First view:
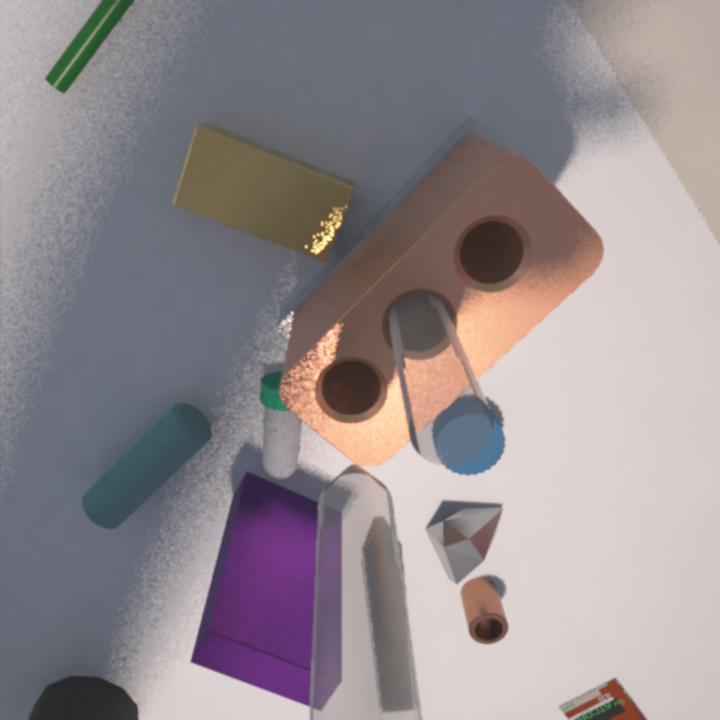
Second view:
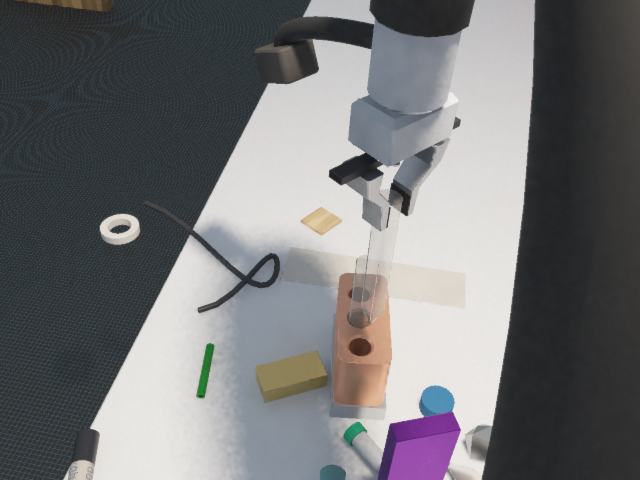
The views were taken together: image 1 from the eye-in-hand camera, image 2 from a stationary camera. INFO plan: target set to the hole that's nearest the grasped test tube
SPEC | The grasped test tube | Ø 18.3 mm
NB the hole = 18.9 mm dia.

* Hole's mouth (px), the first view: (351, 391)
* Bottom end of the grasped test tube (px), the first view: (354, 471)
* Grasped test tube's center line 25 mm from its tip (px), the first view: (356, 526)
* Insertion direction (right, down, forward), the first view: [-0.03, -0.37, 0.93]
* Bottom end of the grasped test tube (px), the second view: (370, 320)
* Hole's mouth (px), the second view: (360, 345)
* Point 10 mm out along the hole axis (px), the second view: (361, 337)
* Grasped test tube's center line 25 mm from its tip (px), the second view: (374, 298)
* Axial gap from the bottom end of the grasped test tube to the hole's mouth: 37 mm
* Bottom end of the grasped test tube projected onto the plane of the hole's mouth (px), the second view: (366, 350)
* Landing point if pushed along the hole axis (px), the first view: (352, 410)
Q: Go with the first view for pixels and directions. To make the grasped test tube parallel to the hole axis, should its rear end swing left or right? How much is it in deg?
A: 0.5° left
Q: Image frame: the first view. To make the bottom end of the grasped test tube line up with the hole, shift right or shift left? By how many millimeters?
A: 0 mm
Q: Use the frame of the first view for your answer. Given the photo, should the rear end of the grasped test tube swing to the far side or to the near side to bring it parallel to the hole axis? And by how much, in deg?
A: 0.8° to the far side
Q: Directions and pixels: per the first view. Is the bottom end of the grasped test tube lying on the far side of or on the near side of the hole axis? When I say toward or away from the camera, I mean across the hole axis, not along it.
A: Far side
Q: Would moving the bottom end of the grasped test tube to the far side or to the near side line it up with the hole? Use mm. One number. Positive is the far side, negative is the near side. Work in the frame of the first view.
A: -7
